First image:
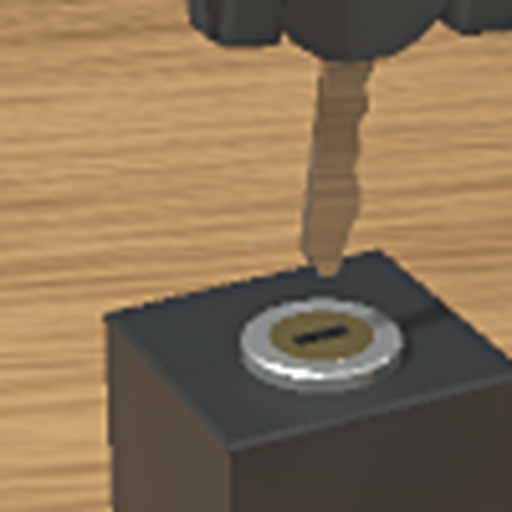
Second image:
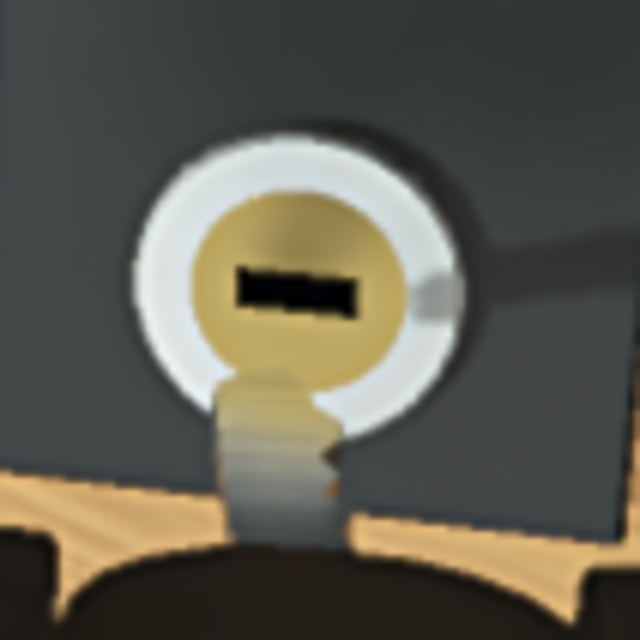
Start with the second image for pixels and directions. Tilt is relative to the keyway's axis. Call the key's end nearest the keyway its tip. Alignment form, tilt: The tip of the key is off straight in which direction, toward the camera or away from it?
The tip is off straight by 4.4° away from the camera.
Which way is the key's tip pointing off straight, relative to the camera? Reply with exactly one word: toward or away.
away
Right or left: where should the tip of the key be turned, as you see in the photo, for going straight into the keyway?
right
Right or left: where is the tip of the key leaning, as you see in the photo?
left
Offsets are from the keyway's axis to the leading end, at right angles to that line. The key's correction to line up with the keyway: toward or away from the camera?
Toward
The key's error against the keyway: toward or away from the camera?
Away
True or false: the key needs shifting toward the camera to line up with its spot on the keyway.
True
